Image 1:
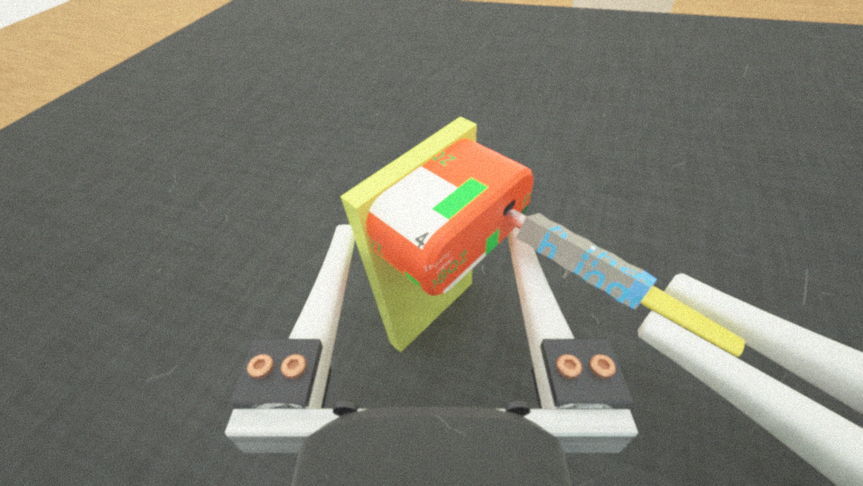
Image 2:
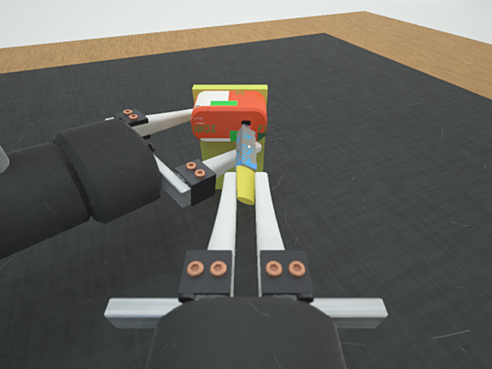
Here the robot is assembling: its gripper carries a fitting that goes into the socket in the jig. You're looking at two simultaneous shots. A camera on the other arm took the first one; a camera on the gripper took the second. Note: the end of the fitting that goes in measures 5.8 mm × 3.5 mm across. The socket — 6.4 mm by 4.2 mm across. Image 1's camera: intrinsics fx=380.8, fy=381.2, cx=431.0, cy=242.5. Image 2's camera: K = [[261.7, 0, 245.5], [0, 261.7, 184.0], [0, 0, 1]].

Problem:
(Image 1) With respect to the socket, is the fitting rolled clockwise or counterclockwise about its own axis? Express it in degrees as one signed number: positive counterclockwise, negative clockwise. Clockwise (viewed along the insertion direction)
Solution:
-31

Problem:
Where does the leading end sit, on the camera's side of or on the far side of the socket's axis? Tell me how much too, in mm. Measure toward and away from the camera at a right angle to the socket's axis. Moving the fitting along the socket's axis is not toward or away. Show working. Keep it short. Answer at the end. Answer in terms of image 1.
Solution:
Image 1: leading end at (508, 214), socket at (509, 207)
Image 2: leading end at (245, 127), socket at (246, 123)
Let g be the gap along the axis, d the offset away from image 1's camera, and s the offset downward in image 1
s ≈ 2.0 mm
In image 1 it looks 1.0 mm out along the axis: 0.93 g + 0.37 d = 1.0
In image 2 it looks -0.1 mm across the axis (right is positive): 0.65 d - 0.76 s = -0.1
Solving: g = 0.2 mm, d = 2.2 mm
Final answer: Far side, 2.2 mm

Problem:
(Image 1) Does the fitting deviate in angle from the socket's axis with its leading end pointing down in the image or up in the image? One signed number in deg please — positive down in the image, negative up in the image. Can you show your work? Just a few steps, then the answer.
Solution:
Leading end at (508, 214)
50 mm back along its center line: (664, 304)
If it were straight, that would be at (664, 304)
The difference has a component of 0.0 px down in the image
At about 3.91 px/mm, that's 0.0 / 3.91 = 0.0 mm
Its back end leans asin(0.0 / 50) = 0° that way
Final answer: 0

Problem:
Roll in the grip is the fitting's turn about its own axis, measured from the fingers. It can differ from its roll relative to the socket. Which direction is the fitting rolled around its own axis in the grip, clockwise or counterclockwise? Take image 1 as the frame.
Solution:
Clockwise

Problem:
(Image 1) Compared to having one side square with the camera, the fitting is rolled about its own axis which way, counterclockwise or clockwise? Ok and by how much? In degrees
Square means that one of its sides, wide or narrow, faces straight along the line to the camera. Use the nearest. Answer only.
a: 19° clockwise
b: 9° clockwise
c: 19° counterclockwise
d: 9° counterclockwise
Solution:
c

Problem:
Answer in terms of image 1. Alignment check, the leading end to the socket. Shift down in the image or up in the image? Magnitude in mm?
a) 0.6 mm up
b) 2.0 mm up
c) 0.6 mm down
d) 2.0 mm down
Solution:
b

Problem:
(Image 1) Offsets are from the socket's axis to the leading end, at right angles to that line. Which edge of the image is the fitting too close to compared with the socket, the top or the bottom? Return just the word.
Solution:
bottom
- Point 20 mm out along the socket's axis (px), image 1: (564, 239)
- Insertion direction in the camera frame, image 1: [-0.72, -0.51, 0.48]
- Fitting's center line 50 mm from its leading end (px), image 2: (245, 176)
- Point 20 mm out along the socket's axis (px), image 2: (246, 139)
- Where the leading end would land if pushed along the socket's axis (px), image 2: (245, 127)
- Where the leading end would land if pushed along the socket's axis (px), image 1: (508, 214)
